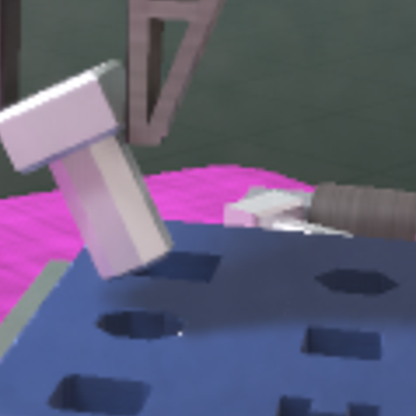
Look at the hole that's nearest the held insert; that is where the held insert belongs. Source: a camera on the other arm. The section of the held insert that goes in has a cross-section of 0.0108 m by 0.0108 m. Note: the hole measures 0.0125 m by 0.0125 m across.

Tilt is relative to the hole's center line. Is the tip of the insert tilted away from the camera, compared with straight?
No
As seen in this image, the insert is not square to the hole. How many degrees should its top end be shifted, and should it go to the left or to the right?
27 degrees, to the right
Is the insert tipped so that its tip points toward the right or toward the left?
Its tip points toward the right.
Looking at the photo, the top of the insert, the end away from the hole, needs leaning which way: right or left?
right
